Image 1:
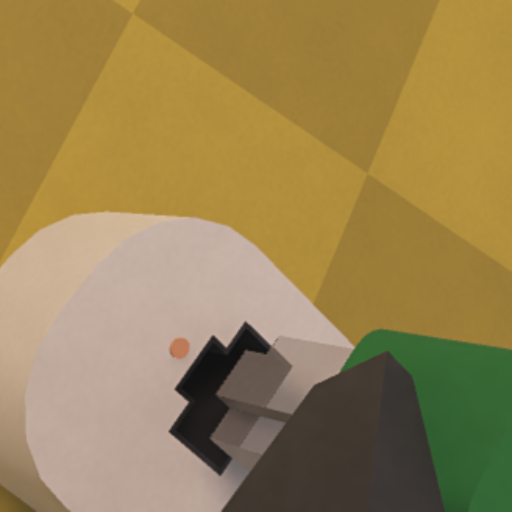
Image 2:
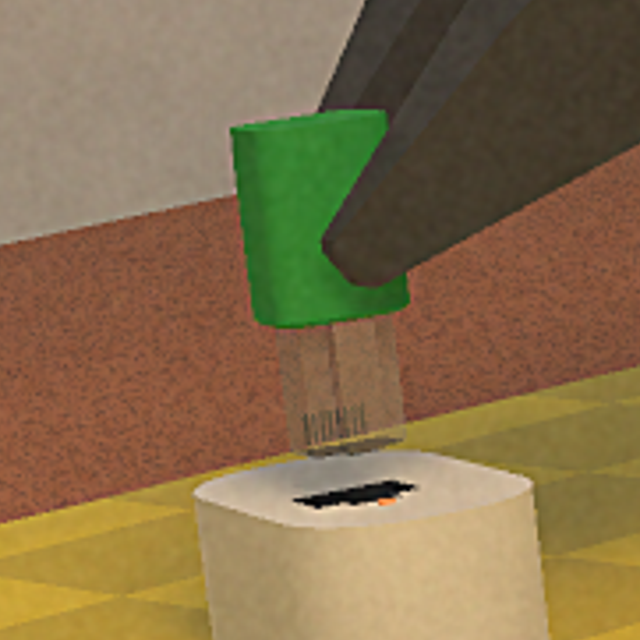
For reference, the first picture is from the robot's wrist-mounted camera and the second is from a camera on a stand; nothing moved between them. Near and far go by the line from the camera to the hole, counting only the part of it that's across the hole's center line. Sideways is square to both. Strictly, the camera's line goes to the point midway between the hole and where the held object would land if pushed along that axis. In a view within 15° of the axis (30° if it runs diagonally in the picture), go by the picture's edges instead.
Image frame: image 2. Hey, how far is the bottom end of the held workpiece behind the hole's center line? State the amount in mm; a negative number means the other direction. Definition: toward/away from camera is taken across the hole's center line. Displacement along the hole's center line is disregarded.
0.0
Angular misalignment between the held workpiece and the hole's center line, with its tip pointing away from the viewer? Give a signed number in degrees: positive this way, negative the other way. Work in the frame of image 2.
0
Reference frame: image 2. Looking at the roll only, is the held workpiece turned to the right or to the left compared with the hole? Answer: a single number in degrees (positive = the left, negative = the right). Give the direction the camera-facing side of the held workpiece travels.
0
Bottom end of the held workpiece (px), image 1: (264, 404)
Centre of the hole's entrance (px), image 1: (233, 397)
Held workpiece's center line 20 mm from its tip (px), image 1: (400, 438)
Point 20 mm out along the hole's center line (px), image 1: (359, 429)
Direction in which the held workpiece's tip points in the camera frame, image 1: [-0.71, 0.05, 0.70]
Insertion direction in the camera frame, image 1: [-0.71, 0.05, 0.70]
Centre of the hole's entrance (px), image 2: (355, 494)
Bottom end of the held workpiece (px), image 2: (349, 447)
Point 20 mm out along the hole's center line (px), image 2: (333, 319)
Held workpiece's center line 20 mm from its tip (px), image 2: (327, 271)
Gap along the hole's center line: 5.4 mm
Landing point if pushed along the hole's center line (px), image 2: (355, 494)
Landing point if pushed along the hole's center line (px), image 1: (233, 396)
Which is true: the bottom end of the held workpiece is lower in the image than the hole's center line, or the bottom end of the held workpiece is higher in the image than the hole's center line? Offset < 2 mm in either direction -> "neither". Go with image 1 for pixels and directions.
neither
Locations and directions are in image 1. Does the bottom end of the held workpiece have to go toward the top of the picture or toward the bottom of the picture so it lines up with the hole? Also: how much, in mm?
0.1 mm down
